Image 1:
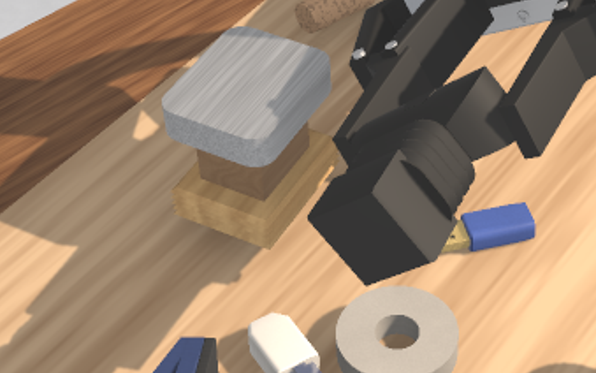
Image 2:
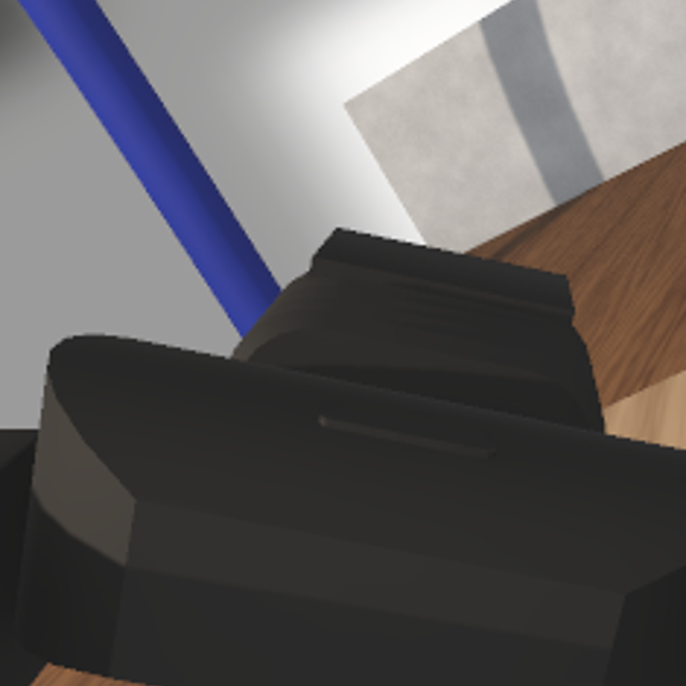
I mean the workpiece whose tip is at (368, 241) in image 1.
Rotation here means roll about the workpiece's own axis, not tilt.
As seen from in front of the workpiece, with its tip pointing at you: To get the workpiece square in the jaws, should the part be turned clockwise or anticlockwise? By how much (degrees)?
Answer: clockwise, 12°
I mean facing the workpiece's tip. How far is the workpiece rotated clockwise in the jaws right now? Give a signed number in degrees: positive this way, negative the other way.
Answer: -12
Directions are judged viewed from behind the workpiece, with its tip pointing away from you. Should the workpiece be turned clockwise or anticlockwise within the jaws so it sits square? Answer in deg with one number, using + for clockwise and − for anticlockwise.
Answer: -12
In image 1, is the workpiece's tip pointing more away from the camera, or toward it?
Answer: toward
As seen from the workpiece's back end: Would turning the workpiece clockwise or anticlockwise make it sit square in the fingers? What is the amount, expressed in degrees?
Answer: anticlockwise, 12°
